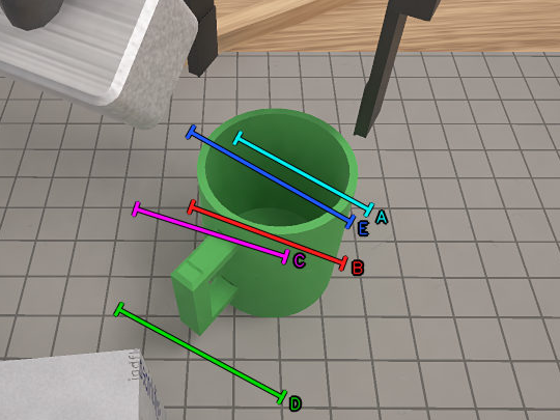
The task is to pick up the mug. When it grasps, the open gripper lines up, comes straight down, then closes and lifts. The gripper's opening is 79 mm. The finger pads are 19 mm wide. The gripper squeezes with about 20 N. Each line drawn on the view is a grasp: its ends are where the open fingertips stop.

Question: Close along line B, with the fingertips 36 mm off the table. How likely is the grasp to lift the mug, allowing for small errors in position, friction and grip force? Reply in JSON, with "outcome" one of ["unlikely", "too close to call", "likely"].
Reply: {"outcome": "likely"}
